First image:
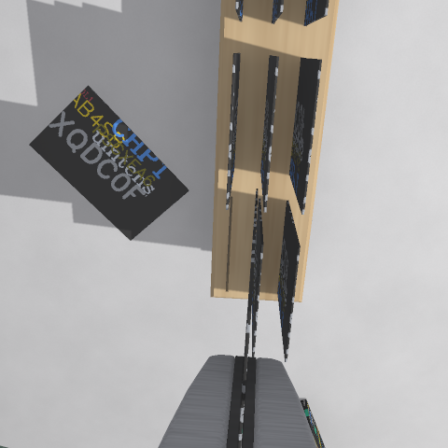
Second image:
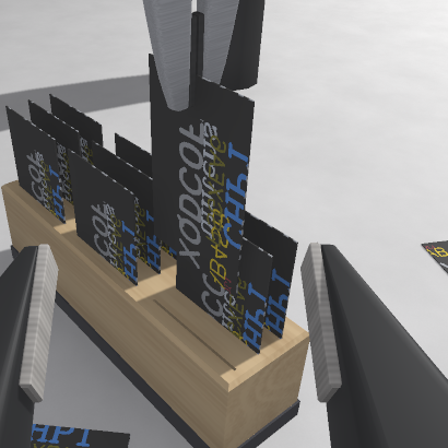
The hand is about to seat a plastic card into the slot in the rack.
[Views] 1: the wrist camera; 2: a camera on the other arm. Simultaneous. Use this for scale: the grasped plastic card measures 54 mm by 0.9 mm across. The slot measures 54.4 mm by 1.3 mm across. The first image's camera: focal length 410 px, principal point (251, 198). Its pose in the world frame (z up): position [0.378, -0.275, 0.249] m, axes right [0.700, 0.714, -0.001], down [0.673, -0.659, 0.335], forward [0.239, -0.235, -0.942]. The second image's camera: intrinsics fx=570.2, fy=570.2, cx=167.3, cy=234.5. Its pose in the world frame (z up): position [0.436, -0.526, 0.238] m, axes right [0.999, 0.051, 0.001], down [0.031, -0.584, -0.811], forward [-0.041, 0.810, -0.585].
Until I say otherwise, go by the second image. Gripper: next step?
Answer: Tilt the plastic card's tail end 2 degrees further from the camera, pivoting on its leading end. Move the plastic card 1 mm to the right and 18 mm nearer to the camera. Then push it straight in.
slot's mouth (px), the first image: (229, 246)
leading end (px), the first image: (253, 244)
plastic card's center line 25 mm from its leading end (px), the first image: (251, 274)
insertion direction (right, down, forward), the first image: [0.00, -0.33, 0.94]
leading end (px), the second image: (192, 264)
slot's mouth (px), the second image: (191, 332)
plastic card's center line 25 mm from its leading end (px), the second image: (193, 218)
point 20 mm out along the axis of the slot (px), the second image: (192, 298)
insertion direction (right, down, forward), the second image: [0.00, 0.81, 0.58]
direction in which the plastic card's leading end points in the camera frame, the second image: [0.01, 0.79, 0.62]
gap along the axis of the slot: 24 mm
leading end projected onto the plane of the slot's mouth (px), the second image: (191, 304)
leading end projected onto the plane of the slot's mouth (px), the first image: (252, 223)
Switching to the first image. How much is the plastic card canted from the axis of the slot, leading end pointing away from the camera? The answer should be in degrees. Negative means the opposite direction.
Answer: -1
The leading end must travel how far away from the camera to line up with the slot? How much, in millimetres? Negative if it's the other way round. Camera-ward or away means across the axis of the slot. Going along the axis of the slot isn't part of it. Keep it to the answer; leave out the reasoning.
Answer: 13
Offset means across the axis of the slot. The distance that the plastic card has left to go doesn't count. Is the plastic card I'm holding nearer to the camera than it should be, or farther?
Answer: It's nearer than it should be.
